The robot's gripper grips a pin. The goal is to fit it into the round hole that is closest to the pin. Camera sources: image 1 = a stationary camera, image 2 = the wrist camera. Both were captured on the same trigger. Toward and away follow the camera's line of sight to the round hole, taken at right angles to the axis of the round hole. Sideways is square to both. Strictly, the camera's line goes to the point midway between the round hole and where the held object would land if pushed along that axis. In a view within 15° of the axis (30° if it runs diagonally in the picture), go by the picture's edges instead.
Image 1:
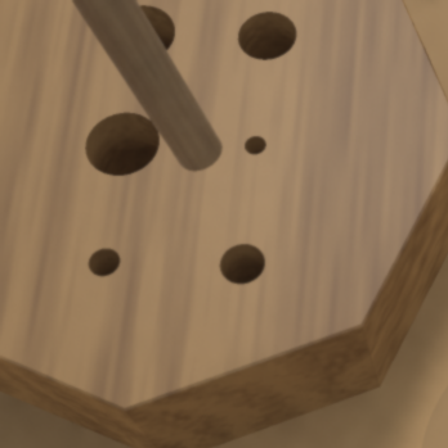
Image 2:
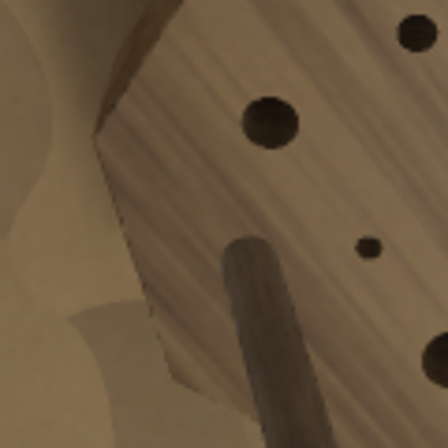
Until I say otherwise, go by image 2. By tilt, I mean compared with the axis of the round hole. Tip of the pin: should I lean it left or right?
Right.
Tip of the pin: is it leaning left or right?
Left.
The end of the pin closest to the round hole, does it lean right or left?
It leans left.
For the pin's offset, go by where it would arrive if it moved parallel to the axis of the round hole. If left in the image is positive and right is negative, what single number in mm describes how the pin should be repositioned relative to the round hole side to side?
-1.0 mm
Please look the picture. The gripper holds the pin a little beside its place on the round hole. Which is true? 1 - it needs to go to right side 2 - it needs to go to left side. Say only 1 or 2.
1
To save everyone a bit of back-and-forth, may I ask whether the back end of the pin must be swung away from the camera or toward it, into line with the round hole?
Away
